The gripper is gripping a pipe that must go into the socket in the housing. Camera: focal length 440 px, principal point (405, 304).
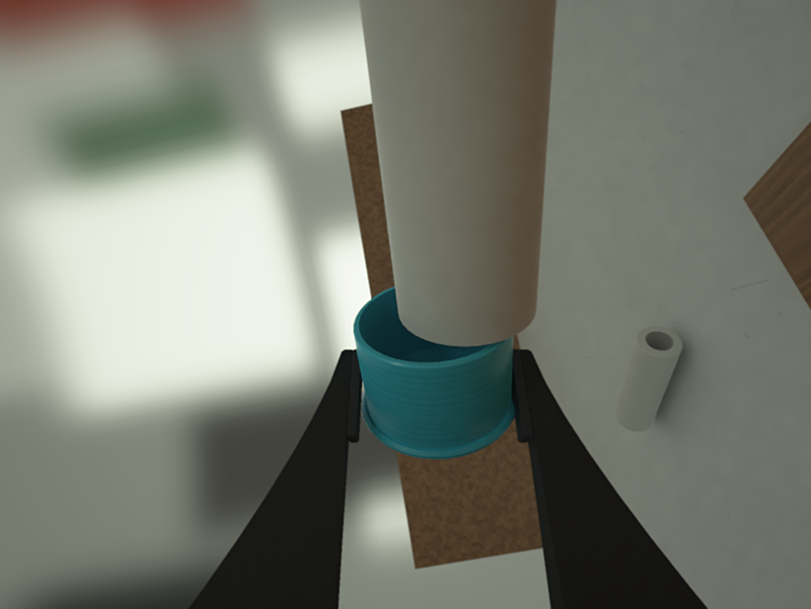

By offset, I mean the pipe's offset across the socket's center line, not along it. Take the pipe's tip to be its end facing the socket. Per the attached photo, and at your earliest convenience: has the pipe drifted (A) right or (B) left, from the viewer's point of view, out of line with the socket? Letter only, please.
A
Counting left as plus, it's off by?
-7.8 mm
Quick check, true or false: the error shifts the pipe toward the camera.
False
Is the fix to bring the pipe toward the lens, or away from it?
Toward the lens, 1.8 mm.
